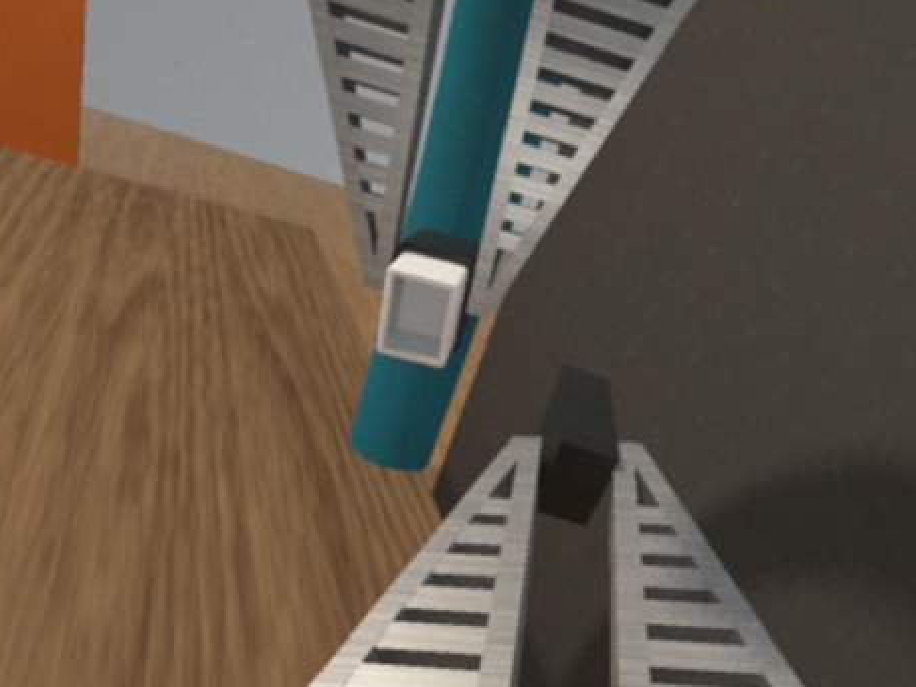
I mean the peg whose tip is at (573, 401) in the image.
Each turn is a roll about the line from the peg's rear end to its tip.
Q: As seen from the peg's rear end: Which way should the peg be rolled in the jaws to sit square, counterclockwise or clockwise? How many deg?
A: Counterclockwise, 19°
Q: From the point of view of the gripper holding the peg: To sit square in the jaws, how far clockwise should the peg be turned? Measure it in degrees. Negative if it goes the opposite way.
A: -19
